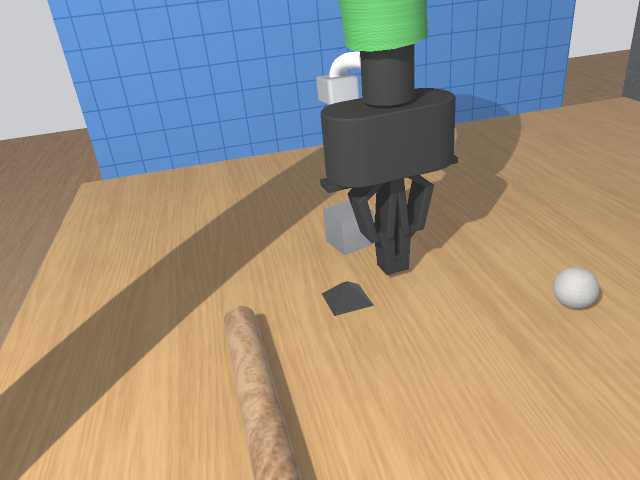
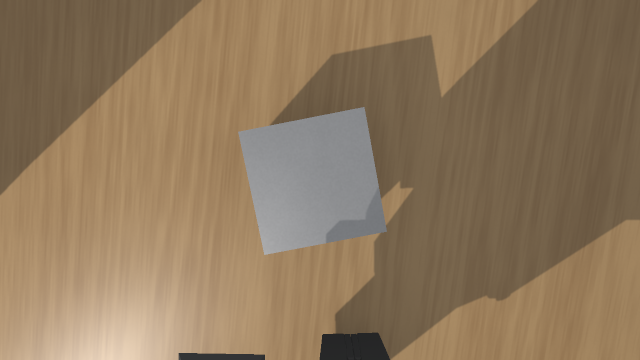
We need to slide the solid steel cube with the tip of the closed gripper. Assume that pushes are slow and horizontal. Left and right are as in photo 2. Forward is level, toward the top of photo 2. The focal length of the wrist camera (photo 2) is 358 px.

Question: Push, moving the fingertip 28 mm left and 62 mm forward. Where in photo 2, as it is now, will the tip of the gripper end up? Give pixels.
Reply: (279, 208)

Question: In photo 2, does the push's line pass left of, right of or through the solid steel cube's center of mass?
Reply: Left of it

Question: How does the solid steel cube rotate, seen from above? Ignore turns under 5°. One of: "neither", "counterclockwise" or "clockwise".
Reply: clockwise

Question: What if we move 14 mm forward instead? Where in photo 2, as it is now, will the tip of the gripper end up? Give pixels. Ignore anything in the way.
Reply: (351, 324)

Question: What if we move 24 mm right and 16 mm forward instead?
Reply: (411, 321)
